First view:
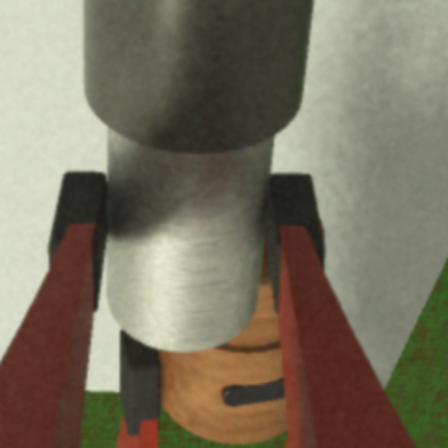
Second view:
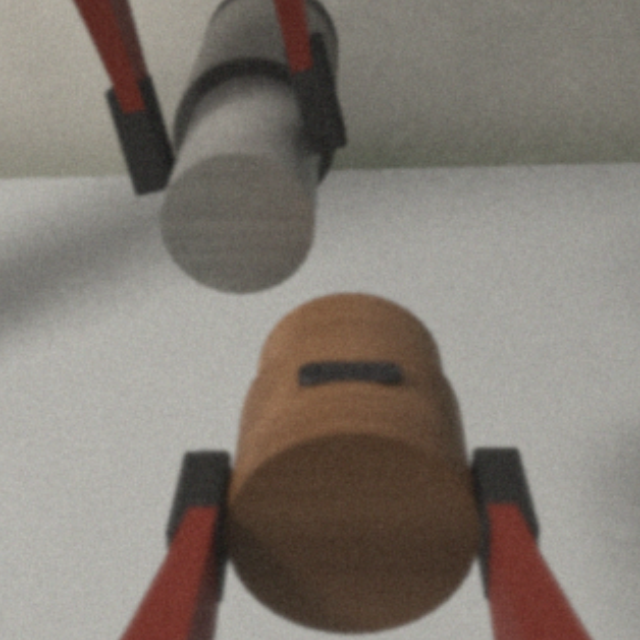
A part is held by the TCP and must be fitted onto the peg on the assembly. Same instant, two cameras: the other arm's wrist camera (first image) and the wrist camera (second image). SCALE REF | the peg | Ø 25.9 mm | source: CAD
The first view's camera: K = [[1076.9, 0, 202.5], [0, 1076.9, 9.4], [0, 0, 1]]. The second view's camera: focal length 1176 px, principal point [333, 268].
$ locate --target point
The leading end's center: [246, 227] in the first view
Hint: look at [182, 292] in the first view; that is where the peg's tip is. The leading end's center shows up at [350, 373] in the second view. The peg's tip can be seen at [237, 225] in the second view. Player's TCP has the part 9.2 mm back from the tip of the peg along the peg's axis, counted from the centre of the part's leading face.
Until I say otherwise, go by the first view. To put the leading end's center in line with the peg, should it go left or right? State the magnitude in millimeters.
left, 10.8 mm
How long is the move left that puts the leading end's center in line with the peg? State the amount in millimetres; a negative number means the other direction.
+10.8
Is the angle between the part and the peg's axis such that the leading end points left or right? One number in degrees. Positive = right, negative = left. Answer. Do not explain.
0
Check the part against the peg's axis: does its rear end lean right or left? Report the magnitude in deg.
0 deg
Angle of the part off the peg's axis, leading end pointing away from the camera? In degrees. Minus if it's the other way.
0
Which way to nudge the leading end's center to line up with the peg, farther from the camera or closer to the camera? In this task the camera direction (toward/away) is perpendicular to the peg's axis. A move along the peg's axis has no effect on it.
closer
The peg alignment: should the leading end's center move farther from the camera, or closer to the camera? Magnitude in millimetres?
closer, 27.6 mm
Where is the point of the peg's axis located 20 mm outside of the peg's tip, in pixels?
[177, 372]
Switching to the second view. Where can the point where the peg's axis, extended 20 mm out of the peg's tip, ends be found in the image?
[227, 279]
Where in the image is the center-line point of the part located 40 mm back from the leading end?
[352, 524]
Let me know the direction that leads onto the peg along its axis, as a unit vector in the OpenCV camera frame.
[0.01, -0.44, 0.90]
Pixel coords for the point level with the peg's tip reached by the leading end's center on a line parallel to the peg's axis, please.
[349, 345]
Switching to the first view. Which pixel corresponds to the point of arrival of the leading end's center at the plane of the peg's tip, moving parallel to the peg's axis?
[250, 191]
